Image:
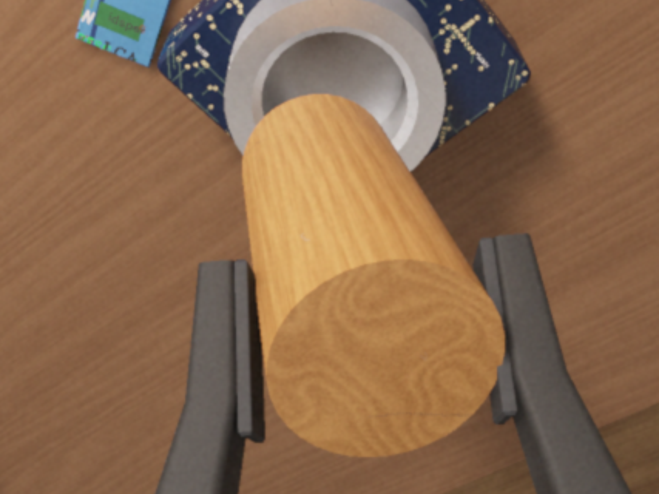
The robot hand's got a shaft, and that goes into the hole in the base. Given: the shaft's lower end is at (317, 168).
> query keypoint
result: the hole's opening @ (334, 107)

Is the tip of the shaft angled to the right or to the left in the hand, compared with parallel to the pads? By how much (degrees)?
9 degrees left

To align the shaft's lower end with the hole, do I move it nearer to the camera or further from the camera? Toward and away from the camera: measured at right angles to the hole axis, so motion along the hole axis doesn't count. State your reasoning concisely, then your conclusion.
Tip at (317, 168), hole at (334, 107)
Gap along the axis ≈ 19.7 mm
Pushed straight in, it lands at (318, 120)
Its miss has a component of 12.7 px further from the camera
Scale that way ≈ 4.18 px/mm
Offset = 12.7 / 4.18 = 3.0 mm
Final answer: nearer

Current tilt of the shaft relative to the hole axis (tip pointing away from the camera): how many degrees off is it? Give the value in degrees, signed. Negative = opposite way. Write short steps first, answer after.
Tip at (317, 168)
50 mm back along its center line: (365, 301)
If it were straight, that would be at (316, 351)
The difference has a component of 43.1 px nearer to the camera
At about 5.05 px/mm, that's 43.1 / 5.05 = 8.5 mm
Its back end leans asin(8.5 / 50) = 10° that way, so its tip points further from the camera
Final answer: 10

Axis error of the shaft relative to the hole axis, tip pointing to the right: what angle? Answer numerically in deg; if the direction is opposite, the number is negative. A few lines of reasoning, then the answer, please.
Tip at (317, 168)
50 mm back along its center line: (365, 301)
If it were straight, that would be at (316, 351)
The difference has a component of 48.7 px to the right
At about 6.99 px/mm, that's 48.7 / 6.99 = 7.0 mm
Its back end leans asin(7.0 / 50) = 8° that way, so its tip points to the left
Final answer: -8

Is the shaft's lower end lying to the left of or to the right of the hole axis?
left

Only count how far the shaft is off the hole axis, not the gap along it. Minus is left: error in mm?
-3.6 mm

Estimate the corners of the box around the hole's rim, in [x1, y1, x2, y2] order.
[261, 36, 408, 170]

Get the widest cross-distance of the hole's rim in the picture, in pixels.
147

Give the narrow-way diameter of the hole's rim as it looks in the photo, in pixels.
134

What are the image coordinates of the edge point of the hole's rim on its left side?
(261, 107)

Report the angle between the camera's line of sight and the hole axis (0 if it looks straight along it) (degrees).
27
